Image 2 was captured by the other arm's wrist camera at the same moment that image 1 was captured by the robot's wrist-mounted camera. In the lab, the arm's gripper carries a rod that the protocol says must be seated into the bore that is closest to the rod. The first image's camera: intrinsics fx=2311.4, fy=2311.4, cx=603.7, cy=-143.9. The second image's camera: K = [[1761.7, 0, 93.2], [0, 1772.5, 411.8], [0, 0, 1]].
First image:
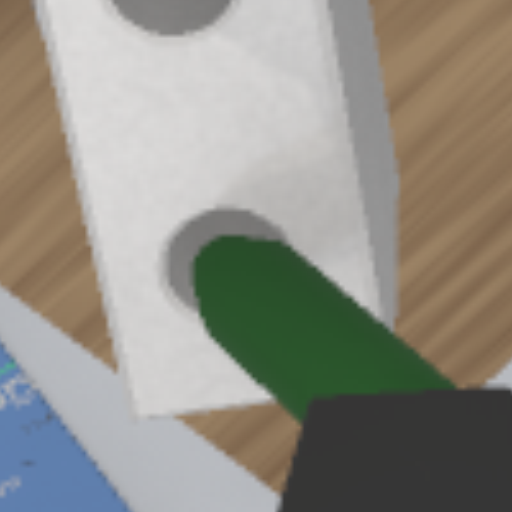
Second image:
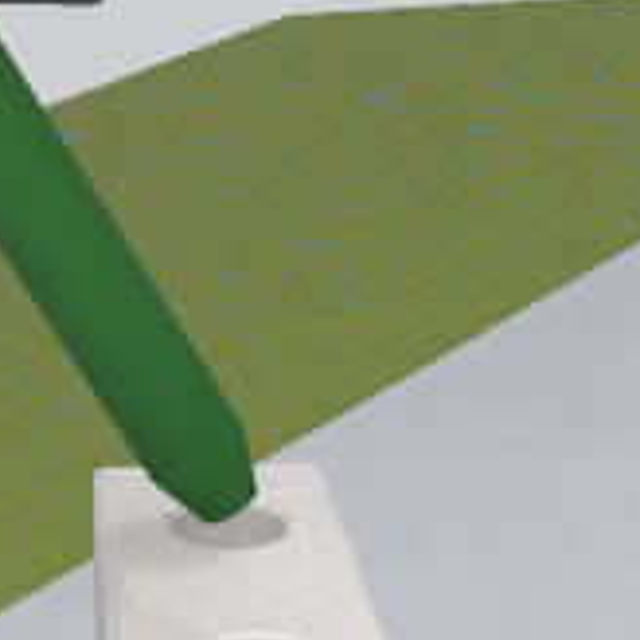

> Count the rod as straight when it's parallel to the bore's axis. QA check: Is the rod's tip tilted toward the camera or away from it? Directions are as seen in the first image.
The tip is tilted 7.2° away from the camera.
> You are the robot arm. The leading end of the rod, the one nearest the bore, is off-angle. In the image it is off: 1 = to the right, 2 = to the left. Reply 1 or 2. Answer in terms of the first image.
2
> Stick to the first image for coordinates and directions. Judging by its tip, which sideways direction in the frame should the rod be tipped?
Right
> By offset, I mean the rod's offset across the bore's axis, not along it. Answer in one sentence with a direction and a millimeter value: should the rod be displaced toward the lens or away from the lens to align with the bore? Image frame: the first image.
It should be displaced 1.2 mm away from the lens.
